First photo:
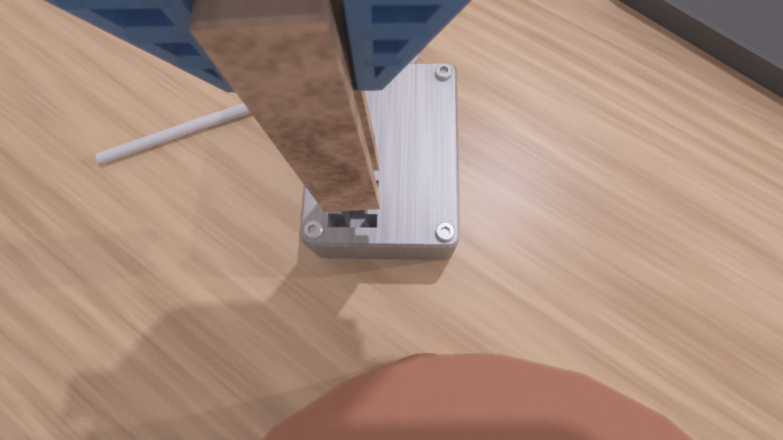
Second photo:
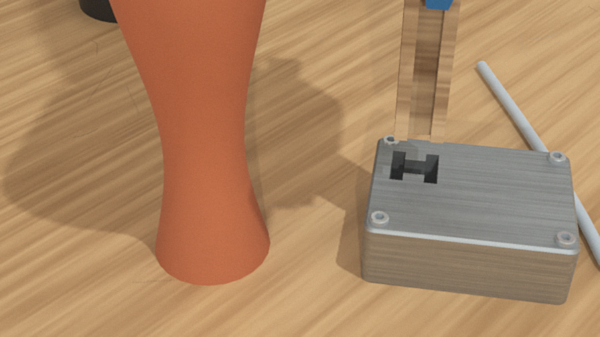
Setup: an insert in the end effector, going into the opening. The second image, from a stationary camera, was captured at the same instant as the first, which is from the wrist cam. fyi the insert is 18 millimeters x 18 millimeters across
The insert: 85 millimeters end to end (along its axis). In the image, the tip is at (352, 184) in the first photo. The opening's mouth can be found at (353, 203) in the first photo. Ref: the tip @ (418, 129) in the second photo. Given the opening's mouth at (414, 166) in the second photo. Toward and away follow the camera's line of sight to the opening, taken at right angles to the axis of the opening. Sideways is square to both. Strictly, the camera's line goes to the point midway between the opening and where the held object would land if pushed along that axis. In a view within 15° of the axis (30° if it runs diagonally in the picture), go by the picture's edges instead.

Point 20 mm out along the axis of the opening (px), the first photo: (345, 184)
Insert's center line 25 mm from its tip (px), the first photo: (338, 153)
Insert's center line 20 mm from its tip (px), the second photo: (423, 83)
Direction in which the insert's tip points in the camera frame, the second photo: [0.00, 0.79, 0.62]
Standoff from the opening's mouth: 20.0 mm
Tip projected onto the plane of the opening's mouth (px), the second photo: (414, 170)
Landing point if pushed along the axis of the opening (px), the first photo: (359, 203)

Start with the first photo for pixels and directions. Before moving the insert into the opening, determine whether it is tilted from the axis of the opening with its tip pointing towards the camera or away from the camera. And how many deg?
0 degrees

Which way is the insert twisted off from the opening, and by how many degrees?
Counterclockwise, 3°

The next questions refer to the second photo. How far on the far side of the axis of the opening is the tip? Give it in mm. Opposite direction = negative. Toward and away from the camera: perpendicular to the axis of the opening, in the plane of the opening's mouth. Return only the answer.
-2.3

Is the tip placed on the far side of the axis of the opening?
No
